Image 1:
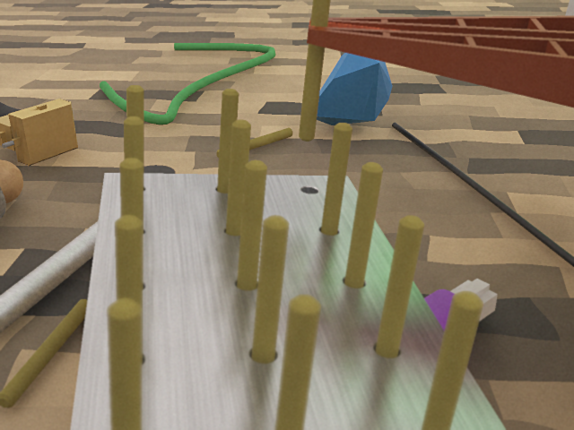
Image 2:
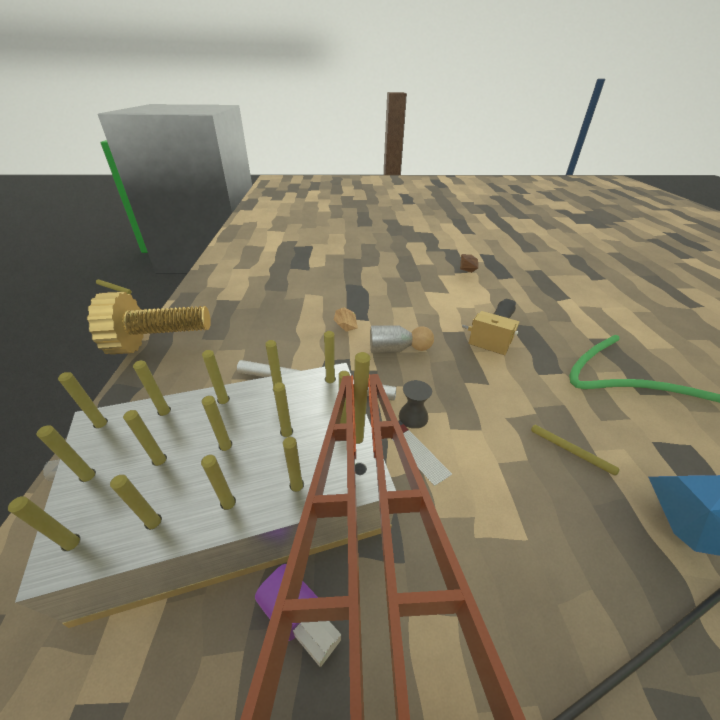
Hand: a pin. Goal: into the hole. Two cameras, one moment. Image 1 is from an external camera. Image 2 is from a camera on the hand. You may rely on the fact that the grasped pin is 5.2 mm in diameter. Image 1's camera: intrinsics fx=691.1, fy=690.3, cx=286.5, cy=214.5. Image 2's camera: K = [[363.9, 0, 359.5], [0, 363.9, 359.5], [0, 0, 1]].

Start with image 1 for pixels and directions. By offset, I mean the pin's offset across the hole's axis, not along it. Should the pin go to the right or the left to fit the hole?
It should go to the right.
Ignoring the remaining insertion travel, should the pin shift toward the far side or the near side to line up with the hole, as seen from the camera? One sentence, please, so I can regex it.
It should shift toward the far side.
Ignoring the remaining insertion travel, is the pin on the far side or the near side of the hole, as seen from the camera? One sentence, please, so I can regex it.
It is on the near side.
